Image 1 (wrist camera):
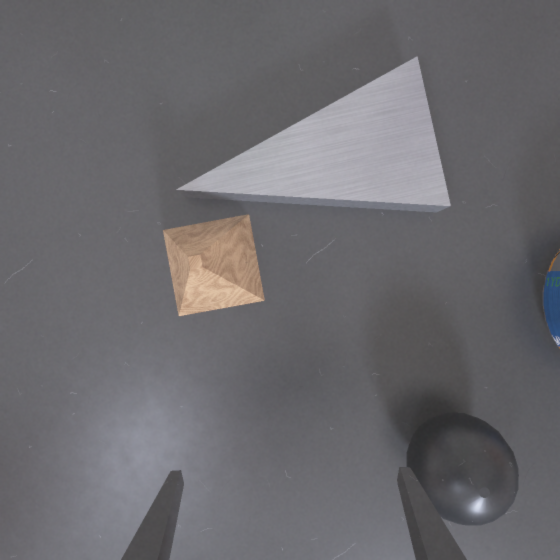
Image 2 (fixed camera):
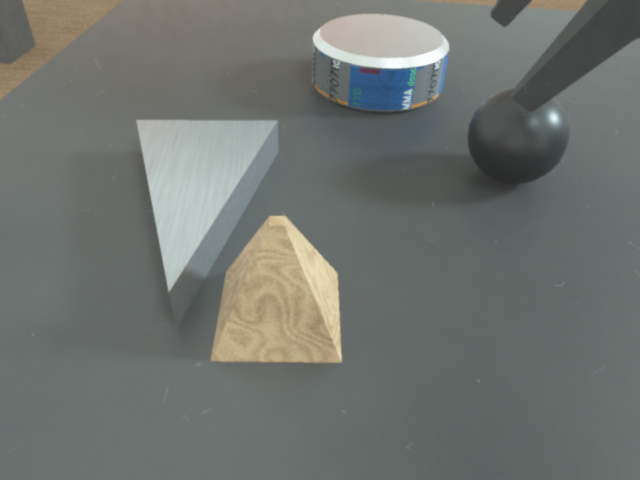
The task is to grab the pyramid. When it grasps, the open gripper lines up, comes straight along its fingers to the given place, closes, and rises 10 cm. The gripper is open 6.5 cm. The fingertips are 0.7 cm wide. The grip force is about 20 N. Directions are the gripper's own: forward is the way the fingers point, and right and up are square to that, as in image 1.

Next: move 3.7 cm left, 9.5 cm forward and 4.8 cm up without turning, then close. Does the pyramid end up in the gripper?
No.

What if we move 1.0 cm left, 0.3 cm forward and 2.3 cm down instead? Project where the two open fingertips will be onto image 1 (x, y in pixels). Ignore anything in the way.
[164, 510] and [357, 508]

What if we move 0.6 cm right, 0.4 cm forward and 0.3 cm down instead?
[206, 470] and [413, 467]
